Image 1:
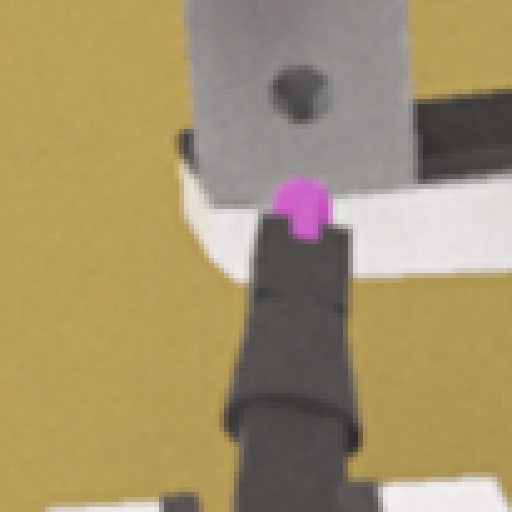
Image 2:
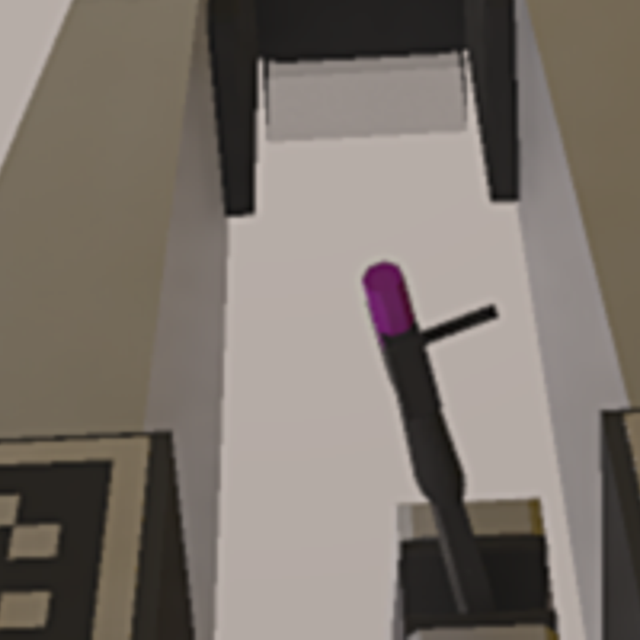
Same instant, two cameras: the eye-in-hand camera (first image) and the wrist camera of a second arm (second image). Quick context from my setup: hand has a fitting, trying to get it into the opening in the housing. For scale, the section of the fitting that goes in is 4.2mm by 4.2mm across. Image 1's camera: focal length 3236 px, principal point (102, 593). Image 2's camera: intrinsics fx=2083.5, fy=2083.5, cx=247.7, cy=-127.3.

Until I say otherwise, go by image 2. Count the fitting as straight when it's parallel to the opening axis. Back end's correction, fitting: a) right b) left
b
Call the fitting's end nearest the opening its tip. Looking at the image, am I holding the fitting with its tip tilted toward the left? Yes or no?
Yes
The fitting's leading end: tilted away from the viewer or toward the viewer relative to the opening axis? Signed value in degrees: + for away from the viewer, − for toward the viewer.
-4
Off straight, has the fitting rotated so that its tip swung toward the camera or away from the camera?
Toward the camera
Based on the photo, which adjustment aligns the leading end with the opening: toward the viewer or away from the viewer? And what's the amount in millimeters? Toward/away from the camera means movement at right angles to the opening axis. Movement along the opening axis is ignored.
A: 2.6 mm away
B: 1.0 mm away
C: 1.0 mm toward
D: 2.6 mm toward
C
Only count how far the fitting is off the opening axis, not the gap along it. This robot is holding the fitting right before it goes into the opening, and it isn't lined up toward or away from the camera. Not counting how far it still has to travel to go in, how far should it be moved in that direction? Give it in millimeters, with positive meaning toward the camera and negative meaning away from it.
+1.0 mm
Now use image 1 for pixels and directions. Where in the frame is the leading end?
(302, 203)
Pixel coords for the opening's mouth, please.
(301, 94)
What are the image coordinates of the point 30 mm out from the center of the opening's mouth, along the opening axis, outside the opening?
(316, 205)
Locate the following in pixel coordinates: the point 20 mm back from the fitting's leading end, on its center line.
(296, 332)
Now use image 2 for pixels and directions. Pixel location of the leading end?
(382, 276)
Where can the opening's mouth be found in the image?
(363, 73)
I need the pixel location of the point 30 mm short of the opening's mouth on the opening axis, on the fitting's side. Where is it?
(377, 302)
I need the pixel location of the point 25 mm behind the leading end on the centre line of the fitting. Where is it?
(425, 428)
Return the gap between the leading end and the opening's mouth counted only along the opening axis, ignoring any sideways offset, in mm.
27.3 mm
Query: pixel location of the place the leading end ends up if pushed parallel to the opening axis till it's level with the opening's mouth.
(369, 66)
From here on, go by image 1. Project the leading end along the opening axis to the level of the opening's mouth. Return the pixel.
(289, 102)
